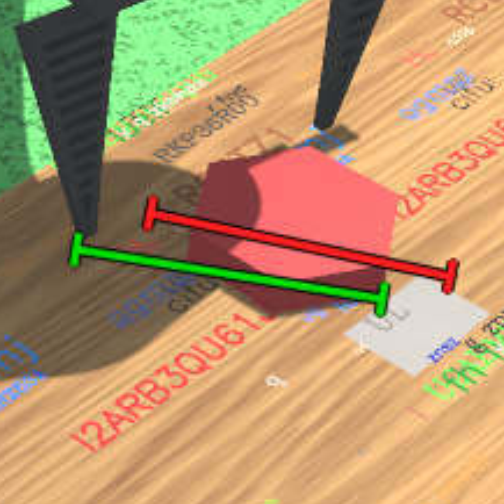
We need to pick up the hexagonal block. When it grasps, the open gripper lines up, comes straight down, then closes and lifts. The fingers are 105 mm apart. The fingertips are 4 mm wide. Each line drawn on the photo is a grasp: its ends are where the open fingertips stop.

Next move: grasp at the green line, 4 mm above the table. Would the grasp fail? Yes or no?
Yes
